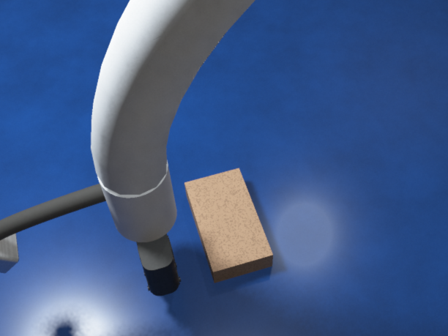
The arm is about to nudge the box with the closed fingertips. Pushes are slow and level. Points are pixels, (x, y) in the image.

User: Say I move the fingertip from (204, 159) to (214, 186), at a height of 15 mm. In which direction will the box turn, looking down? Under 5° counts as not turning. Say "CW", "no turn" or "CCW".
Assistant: no turn

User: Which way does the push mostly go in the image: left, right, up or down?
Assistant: down
